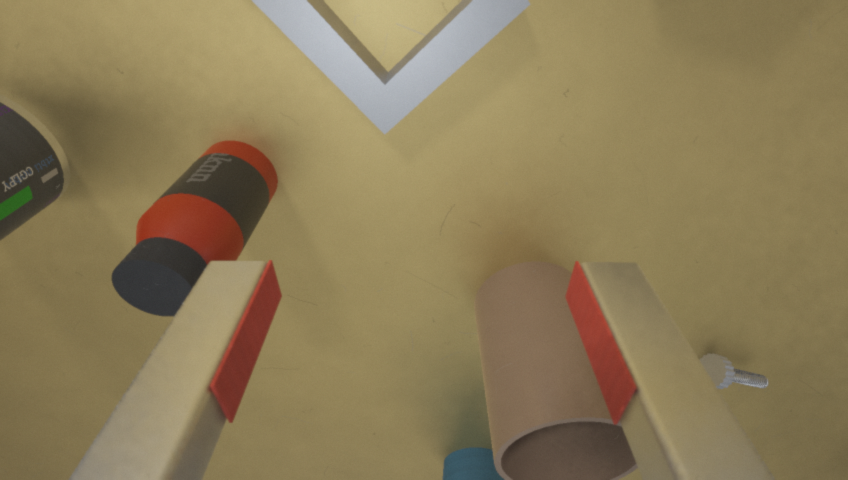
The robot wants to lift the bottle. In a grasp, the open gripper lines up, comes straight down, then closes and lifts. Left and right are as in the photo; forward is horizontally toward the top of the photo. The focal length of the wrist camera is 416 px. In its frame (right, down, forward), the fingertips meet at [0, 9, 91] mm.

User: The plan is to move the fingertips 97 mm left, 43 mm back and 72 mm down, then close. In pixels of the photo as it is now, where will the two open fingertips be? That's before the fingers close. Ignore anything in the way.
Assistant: [118, 239] and [270, 240]

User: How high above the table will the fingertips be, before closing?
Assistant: 57 mm

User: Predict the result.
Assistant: It's held firmly, and lifts cleanly.

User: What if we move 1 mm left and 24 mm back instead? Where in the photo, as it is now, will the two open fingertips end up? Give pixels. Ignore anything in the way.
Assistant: [295, 349] and [547, 350]

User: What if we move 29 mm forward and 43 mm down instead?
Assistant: [300, 82] and [547, 83]

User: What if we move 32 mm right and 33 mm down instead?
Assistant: [423, 199] and [650, 200]

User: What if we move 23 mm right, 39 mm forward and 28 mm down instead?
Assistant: [381, 55] and [677, 56]
